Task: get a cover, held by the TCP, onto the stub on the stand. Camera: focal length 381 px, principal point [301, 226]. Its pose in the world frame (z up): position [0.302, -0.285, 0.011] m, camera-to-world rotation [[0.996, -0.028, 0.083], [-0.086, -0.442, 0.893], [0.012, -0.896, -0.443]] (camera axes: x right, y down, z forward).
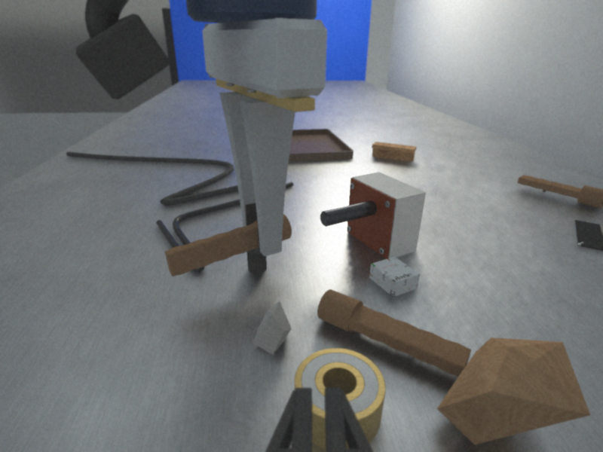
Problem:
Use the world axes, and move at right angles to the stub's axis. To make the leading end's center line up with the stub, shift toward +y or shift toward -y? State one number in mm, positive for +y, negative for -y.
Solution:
-5.2
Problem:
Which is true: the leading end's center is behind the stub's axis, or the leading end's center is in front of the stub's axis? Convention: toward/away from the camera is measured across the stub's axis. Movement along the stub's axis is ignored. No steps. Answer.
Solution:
behind
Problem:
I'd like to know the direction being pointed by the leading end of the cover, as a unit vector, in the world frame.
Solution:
[0.88, 0.47, 0.05]
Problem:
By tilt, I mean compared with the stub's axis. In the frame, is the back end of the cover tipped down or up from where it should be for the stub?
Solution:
down
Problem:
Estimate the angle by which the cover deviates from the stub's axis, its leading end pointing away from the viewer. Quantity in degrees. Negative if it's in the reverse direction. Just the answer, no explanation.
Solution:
2
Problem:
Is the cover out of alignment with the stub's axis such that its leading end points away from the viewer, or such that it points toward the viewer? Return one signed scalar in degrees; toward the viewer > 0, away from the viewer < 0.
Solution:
-2
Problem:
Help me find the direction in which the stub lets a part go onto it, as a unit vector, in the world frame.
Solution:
[0.91, 0.41, 0.00]
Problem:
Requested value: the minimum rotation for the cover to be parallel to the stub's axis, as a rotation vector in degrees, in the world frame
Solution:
[-1, 3, -4]
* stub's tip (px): [323, 219]
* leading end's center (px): [284, 225]
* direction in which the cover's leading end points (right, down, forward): [0.84, -0.28, 0.47]
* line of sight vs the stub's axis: 60°
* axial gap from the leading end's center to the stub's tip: 29.3 mm
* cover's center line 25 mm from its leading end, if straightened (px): [252, 233]
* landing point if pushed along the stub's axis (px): [319, 218]
